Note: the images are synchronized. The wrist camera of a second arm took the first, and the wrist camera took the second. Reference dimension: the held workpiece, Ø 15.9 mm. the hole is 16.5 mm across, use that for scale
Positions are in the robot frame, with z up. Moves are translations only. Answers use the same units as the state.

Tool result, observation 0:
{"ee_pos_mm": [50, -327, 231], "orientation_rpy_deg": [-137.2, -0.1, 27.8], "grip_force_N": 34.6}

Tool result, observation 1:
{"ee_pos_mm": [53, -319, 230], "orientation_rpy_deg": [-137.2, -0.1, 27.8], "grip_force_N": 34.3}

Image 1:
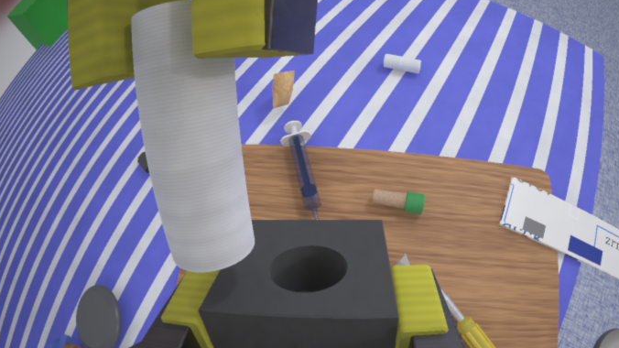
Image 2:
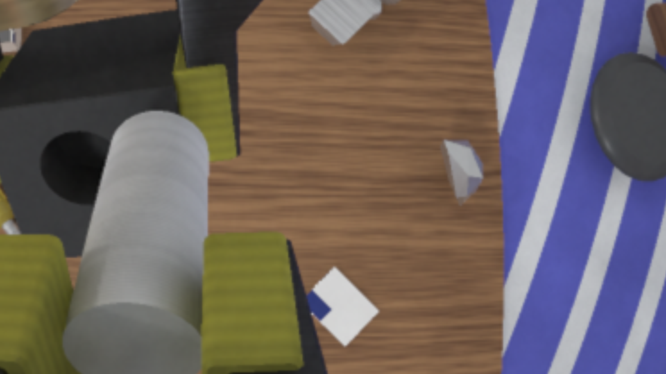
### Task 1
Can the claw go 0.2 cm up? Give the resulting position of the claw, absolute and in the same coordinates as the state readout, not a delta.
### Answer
[53, -319, 232]
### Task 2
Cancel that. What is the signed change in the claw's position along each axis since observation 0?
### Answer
[3, 8, -1]
